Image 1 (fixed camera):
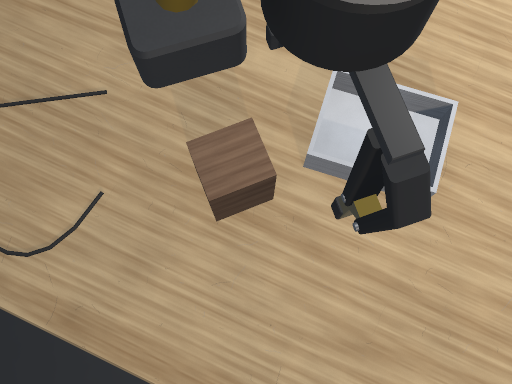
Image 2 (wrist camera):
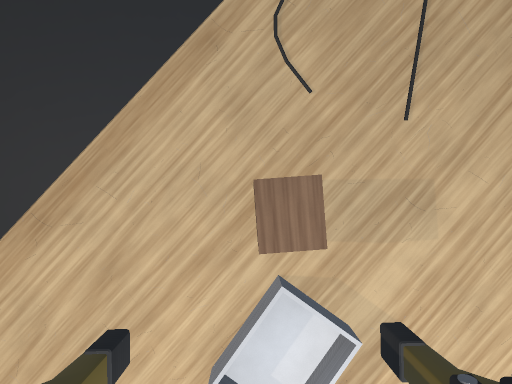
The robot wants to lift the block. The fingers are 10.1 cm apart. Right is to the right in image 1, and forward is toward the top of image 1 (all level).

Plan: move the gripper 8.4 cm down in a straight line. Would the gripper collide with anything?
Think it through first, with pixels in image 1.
Path of the gripper's tip: (310, 121) to (299, 164)
Height above the table: 18.9 cm to 10.5 cm
Nothing is in the way.
Answer: No.
